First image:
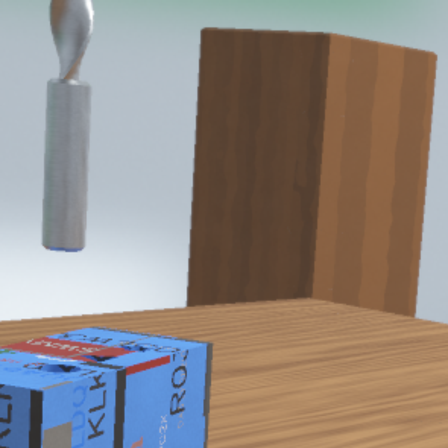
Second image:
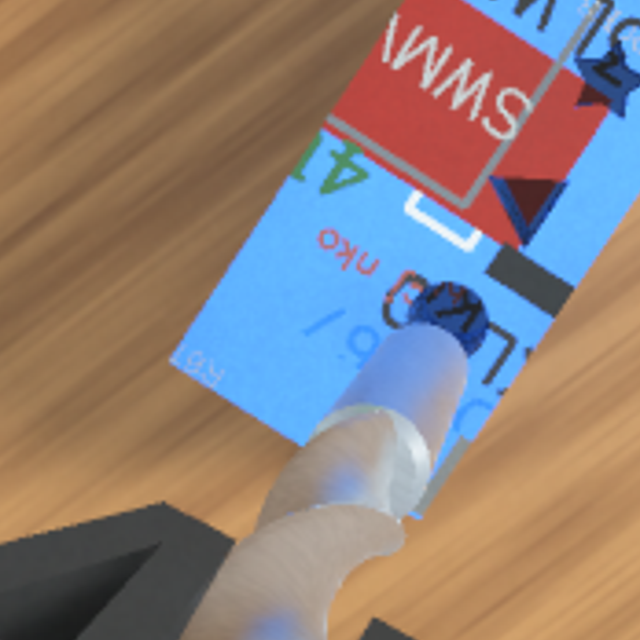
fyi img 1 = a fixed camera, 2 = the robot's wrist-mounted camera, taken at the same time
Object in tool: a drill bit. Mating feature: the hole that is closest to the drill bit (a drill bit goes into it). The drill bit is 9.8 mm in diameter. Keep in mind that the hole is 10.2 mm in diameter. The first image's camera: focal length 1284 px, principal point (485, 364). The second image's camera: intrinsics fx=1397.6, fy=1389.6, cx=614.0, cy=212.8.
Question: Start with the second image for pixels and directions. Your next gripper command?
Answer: It's lined up and straight, so guide it straight in.
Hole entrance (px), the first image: (59, 368)
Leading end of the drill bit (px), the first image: (63, 249)
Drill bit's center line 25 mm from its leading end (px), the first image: (67, 141)
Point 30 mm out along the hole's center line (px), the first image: (63, 242)
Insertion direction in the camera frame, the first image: [-0.09, 0.98, 0.17]
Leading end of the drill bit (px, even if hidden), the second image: (421, 368)
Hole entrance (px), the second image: (447, 322)
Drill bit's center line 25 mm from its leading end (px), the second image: (388, 426)
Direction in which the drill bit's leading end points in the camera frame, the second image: [-0.02, -0.09, 1.00]
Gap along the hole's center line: 28.3 mm
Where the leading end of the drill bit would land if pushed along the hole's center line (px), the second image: (447, 322)
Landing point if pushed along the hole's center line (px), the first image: (59, 368)
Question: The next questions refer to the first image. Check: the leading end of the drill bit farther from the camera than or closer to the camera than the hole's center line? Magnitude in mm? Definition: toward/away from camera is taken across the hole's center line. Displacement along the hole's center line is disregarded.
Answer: 0.1 mm closer
